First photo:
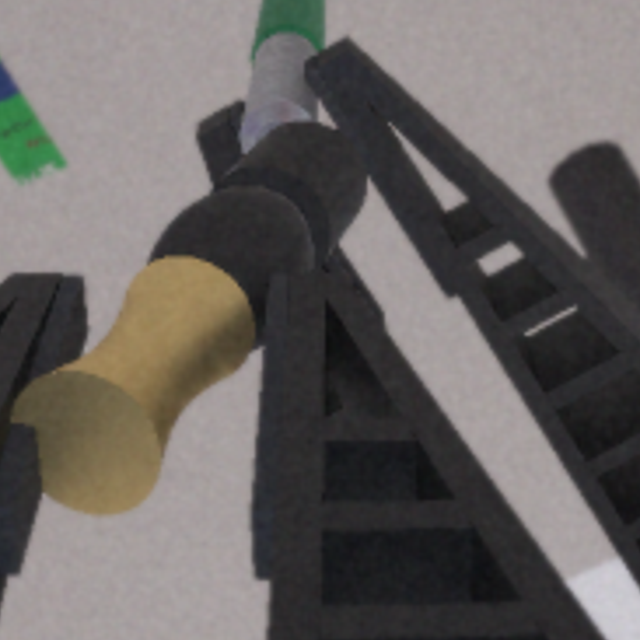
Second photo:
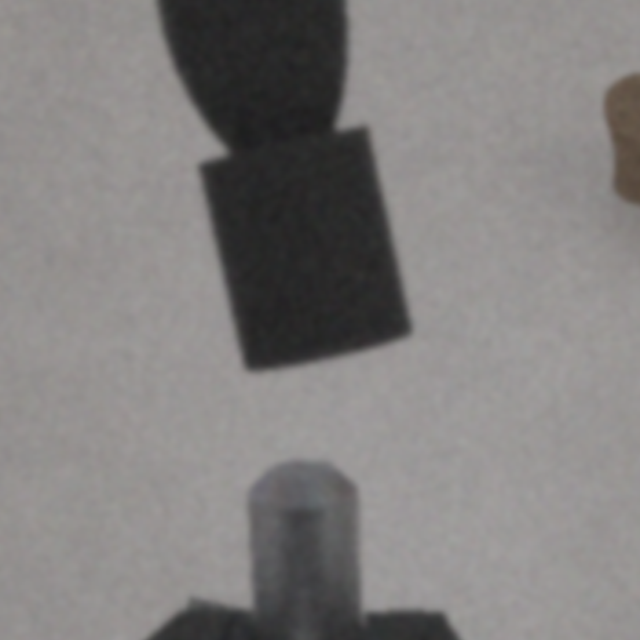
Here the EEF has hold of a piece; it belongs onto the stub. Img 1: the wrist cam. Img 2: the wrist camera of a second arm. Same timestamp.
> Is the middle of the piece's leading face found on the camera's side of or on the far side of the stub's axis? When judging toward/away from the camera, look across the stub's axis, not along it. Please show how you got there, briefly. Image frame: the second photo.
The second photo: leading end at (329, 352), stub at (302, 469)
The first photo: leading end at (308, 178), stub at (278, 142)
Let g be the gap along the axis, d the offset away from the second photo's camera, and s the offset to the right in the second photo
s ≈ 2.3 mm
In the second photo it looks 8.3 mm out along the axis: 0.95 g + 0.3 d = 8.3
In the first photo it looks 3.3 mm out along the axis: 0.31 g - 0.69 d - 0.66 s = 3.3
Solving: g = 9.6 mm, d = -2.7 mm
Answer: camera's side

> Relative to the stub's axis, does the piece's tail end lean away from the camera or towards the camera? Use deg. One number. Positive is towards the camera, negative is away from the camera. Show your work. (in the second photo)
If it were straight, the piece would be seen about 77° from end-on
It's seen about 86° from end-on
Its tail end leans 86 - 77 = 9° away from the camera, so its leading end points towards the camera
Answer: -9

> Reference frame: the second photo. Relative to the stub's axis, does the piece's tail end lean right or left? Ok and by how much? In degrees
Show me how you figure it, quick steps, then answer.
Leading end at (329, 352)
20 mm back along its center line: (269, 84)
If it were straight, that would be at (324, 76)
The difference has a component of 55.2 px left
At about 14.13 px/mm, that's 55.2 / 14.13 = 3.9 mm
Its tail end leans asin(3.9 / 20) = 11° that way, so its leading end points right
Answer: 11° left

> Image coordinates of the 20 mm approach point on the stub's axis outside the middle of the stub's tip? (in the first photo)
(271, 205)

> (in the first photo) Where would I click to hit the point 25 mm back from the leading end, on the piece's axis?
(234, 266)

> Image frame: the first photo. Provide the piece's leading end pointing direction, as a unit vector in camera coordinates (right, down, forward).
[0.24, -0.27, 0.93]

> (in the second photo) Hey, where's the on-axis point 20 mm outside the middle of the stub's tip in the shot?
(294, 206)

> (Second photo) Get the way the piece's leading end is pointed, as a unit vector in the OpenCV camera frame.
[0.21, 0.96, 0.17]

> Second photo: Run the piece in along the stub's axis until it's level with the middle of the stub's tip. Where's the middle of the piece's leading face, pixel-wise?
(333, 478)

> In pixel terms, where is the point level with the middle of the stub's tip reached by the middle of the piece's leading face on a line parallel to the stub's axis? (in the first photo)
(310, 149)
